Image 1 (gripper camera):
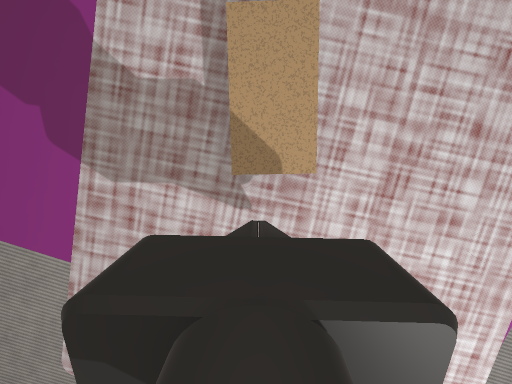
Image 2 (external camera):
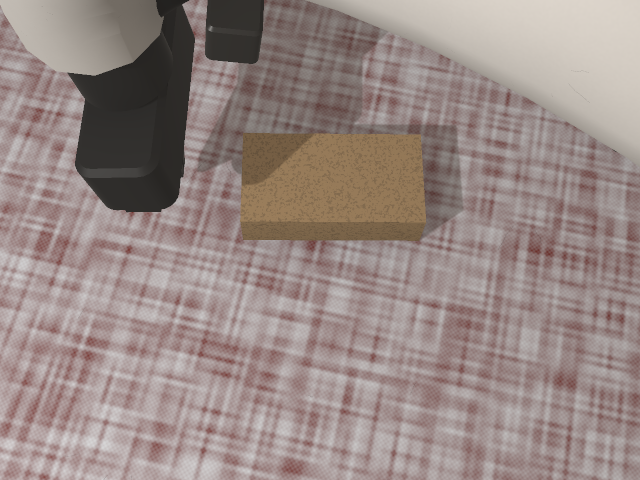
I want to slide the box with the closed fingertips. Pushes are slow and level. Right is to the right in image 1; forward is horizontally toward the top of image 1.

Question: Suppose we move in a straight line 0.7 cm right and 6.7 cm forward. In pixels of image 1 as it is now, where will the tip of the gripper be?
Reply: (267, 137)

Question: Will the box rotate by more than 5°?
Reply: No
